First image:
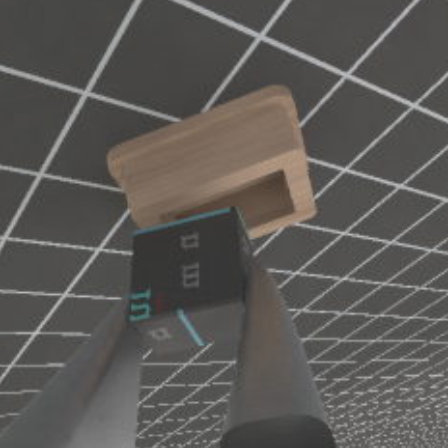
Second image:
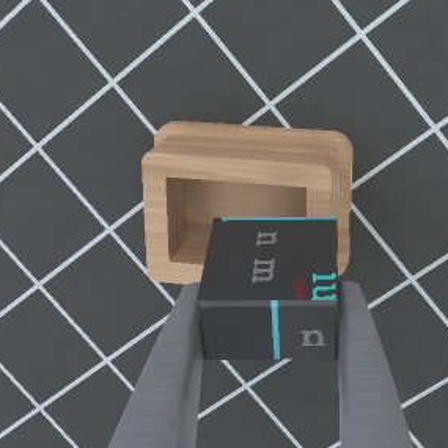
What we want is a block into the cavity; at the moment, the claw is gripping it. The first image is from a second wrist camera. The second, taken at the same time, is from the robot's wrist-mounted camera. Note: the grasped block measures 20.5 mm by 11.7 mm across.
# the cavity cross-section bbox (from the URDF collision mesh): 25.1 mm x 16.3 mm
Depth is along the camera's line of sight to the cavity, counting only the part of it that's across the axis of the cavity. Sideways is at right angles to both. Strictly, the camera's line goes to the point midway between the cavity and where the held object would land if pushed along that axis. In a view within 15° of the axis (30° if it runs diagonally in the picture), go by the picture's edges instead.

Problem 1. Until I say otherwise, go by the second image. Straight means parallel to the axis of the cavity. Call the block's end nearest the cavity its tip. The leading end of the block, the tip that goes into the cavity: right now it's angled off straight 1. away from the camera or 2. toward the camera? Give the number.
2

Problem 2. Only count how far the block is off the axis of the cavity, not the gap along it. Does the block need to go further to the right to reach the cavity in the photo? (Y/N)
N

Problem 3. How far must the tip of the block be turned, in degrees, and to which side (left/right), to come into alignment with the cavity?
14 degrees, right
